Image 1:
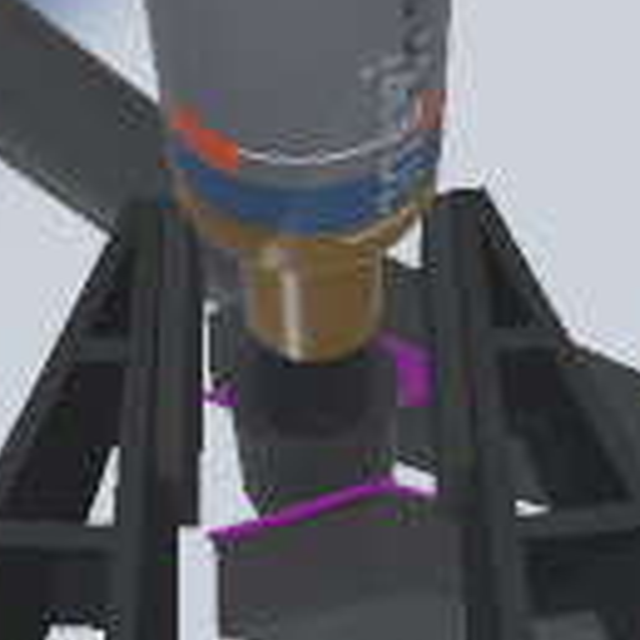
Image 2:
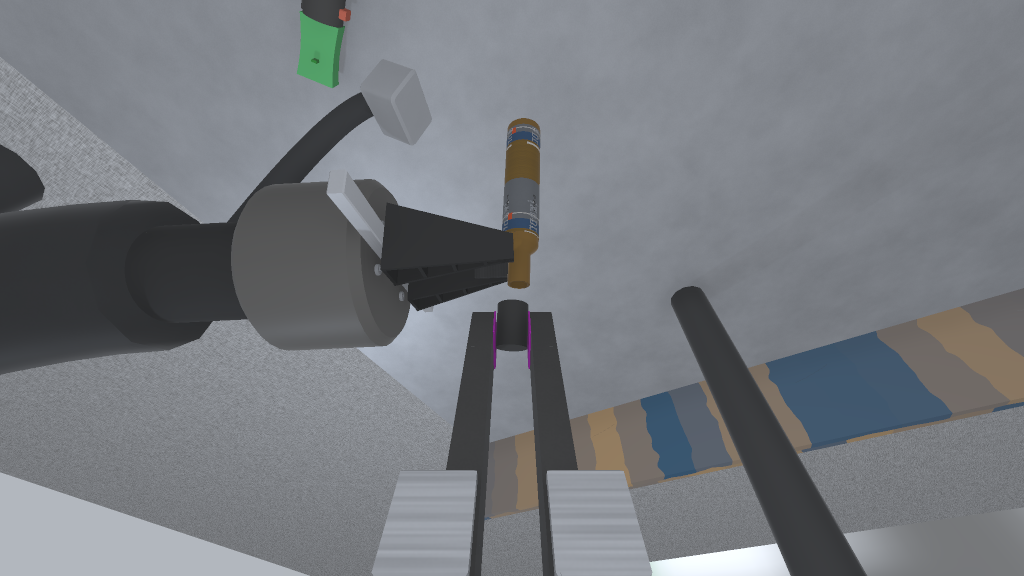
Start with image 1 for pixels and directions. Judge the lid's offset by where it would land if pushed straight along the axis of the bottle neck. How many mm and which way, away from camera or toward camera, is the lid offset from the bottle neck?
2 mm toward the camera.
